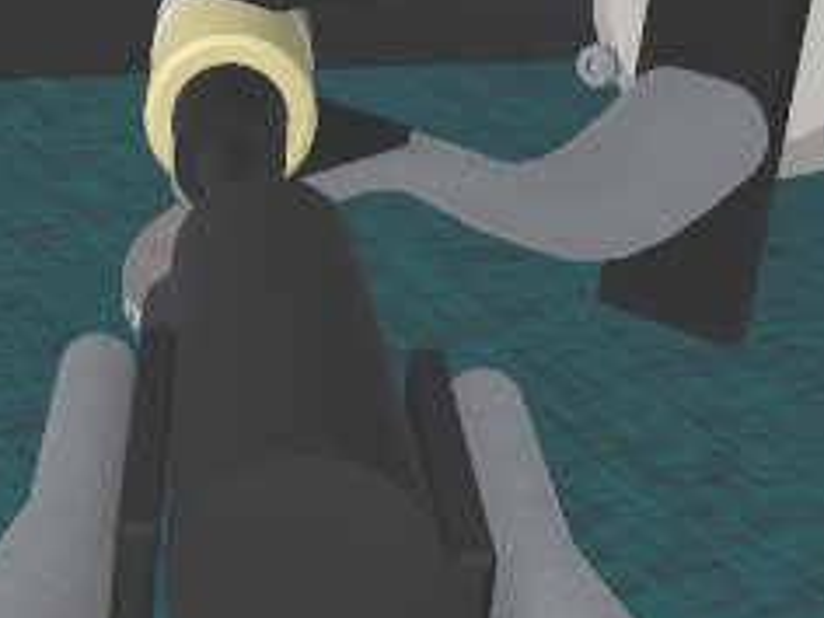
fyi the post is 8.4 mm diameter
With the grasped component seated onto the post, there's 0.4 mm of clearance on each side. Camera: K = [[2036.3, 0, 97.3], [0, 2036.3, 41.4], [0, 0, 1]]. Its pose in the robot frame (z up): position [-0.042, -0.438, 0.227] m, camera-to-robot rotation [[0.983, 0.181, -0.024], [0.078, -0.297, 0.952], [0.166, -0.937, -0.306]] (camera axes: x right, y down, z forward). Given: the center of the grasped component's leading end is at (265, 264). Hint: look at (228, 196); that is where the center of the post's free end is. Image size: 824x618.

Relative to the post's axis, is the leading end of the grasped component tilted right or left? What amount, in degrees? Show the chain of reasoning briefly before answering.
Leading end at (265, 264)
30 mm back along its center line: (291, 464)
If it were straight, that would be at (271, 502)
The difference has a component of 19.5 px right
At about 22.31 px/mm, that's 19.5 / 22.31 = 0.9 mm
Its tail end leans asin(0.9 / 30) = 2° that way, so its leading end points left
=> Left, 2 degrees
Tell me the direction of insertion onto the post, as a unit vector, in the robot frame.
[0.00, 1.00, -0.05]
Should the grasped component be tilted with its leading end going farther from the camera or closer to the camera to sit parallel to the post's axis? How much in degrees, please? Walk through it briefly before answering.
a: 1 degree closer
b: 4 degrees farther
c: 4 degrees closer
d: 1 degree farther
Leading end at (265, 264)
30 mm back along its center line: (291, 464)
If it were straight, that would be at (271, 502)
The difference has a component of 37.7 px closer to the camera
At about 20.27 px/mm, that's 37.7 / 20.27 = 1.9 mm
Its tail end leans asin(1.9 / 30) = 4° that way, so its leading end points farther from the camera
=> c
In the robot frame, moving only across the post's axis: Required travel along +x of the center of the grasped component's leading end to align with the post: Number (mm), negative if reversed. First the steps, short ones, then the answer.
Move right ≈ -2.3 mm, along [0.98, 0.01, 0.19]
Move farther from the camera ≈ -0.9 mm, along [0.19, -0.05, -0.98]
x: -2.3 × 0.98 + -0.9 × 0.19 = -2.4 mm
=> -2.4
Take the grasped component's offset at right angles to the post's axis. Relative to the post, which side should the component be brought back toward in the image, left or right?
Left
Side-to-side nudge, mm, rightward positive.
-2.3 mm
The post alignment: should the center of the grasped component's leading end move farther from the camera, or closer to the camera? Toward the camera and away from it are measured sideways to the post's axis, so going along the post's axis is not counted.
Closer
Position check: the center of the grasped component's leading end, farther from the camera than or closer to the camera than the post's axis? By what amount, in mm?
Farther, 0.9 mm
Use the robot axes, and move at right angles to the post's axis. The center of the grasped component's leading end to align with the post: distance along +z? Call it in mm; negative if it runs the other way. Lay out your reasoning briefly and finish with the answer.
Move right ≈ -2.3 mm, along [0.98, 0.01, 0.19]
Move farther from the camera ≈ -0.9 mm, along [0.19, -0.05, -0.98]
z: -2.3 × 0.19 + -0.9 × -0.98 = 0.4 mm
=> +0.4
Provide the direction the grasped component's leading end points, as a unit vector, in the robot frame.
[-0.02, 0.99, -0.11]
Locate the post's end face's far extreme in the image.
(228, 214)
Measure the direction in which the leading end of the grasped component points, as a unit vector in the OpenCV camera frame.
[0.04, -0.19, 0.98]
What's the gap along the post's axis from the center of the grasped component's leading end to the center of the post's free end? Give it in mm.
9.7 mm
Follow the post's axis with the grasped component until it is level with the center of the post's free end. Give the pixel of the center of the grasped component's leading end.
(263, 209)
